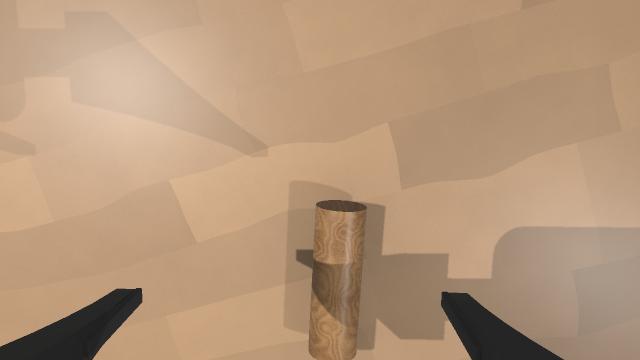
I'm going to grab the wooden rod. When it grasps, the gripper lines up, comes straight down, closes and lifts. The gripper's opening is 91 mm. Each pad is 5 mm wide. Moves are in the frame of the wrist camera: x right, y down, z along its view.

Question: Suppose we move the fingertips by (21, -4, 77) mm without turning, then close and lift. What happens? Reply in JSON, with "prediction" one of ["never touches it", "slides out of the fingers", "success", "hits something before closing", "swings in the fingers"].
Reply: {"prediction": "success"}
